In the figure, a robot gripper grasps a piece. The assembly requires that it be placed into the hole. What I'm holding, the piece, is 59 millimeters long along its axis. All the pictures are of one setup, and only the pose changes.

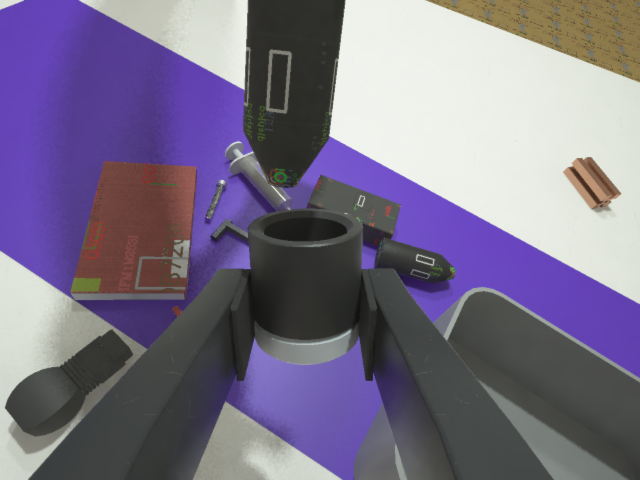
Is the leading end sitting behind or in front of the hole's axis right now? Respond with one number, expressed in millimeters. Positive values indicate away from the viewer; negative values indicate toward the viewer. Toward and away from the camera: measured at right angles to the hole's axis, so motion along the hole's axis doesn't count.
2.0
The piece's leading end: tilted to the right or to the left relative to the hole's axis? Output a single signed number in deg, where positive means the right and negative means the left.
-6.4
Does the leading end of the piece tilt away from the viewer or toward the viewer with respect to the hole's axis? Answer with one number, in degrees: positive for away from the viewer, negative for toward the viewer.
2.5

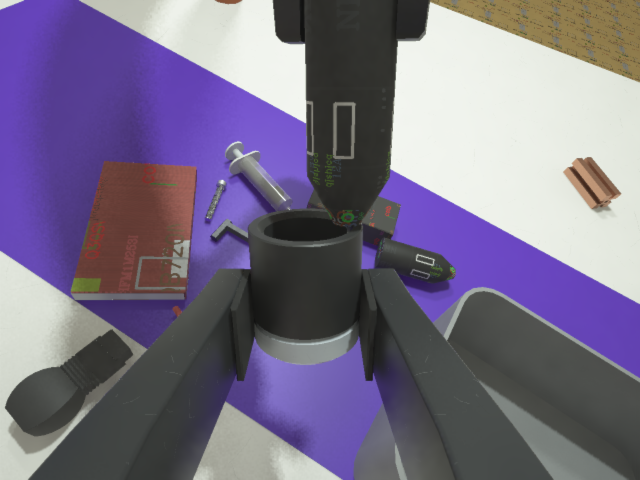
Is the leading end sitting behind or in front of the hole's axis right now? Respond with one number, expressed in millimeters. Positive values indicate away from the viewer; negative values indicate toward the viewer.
1.6
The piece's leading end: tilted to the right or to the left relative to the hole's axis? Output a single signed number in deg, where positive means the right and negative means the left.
0.0
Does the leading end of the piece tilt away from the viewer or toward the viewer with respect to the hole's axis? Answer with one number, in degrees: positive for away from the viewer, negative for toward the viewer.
0.0

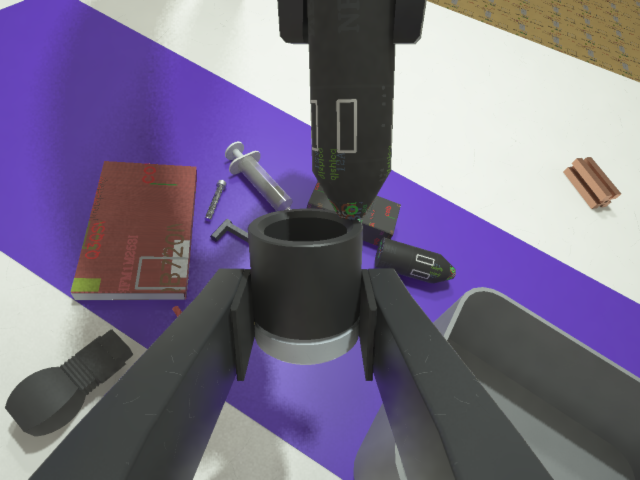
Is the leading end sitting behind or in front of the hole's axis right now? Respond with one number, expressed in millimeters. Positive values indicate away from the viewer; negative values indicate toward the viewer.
7.8
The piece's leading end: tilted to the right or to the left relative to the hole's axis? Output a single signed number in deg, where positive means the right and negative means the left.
1.2
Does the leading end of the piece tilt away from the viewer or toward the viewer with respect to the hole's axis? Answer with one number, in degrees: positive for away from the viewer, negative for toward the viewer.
-1.7

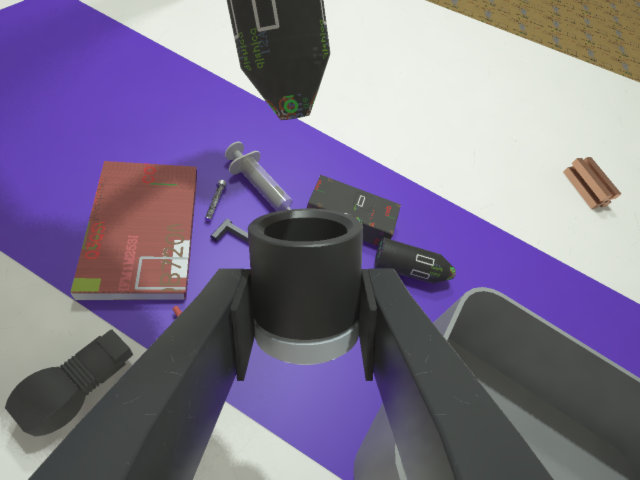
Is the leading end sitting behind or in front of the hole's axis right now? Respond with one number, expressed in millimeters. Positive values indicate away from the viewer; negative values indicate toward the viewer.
2.0
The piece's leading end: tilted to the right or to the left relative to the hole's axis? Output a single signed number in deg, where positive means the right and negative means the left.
8.6
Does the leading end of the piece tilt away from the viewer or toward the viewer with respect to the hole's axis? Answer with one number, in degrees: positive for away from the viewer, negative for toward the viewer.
0.3

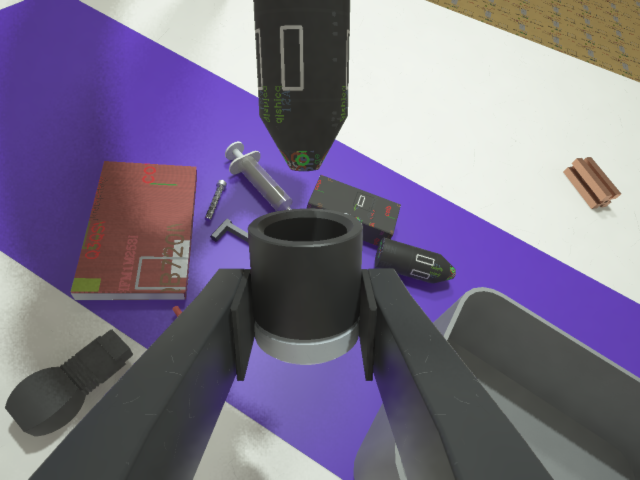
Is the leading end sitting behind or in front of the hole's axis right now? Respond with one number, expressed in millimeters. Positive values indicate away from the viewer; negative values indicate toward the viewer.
0.0
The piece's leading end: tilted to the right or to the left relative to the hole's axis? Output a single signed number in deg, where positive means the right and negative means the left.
0.0
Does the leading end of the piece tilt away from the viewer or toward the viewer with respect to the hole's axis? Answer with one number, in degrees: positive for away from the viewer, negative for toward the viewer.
0.0

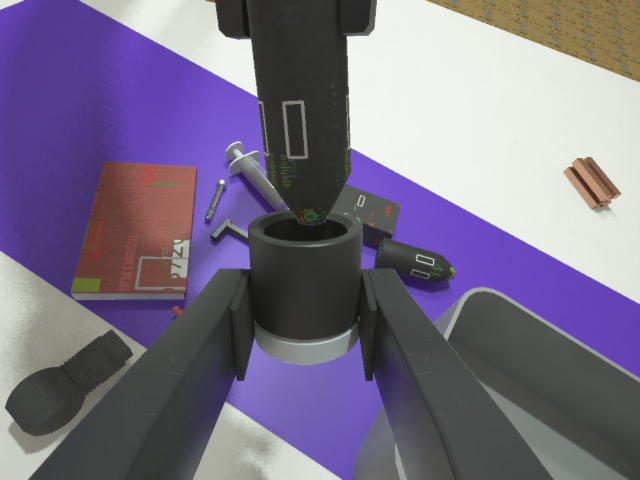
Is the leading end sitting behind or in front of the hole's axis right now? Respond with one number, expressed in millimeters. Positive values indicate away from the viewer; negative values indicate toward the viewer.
-0.2
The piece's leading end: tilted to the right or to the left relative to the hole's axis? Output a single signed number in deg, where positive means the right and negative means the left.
3.5
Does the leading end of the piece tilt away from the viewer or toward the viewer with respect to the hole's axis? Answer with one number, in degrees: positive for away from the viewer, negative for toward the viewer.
2.1

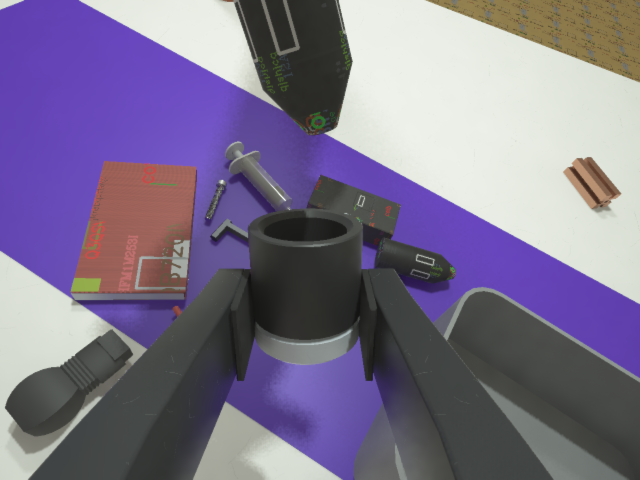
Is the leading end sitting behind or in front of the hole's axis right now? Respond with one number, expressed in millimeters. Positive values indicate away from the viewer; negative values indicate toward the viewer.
-1.5
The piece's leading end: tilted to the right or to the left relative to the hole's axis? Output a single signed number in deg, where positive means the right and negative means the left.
15.9
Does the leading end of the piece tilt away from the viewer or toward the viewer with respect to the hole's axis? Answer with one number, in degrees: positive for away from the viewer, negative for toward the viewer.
6.1

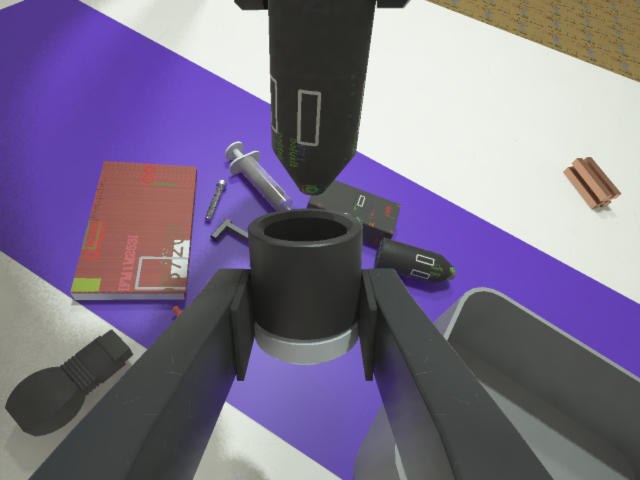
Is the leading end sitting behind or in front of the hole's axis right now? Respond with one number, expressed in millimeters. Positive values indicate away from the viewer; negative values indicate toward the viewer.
6.6
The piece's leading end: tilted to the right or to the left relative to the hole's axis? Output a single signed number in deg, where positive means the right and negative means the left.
-2.7
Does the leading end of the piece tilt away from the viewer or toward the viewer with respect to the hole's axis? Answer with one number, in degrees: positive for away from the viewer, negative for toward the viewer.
21.6
